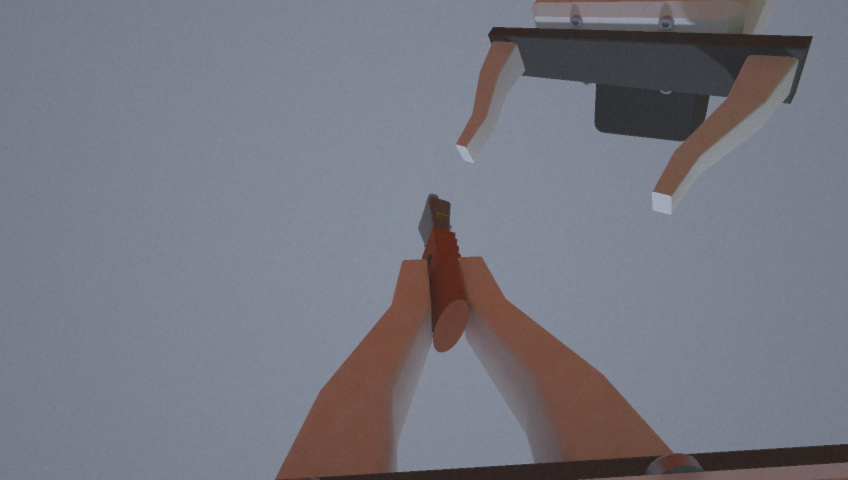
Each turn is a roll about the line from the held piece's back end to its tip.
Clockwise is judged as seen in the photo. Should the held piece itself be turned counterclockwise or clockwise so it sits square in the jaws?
counterclockwise
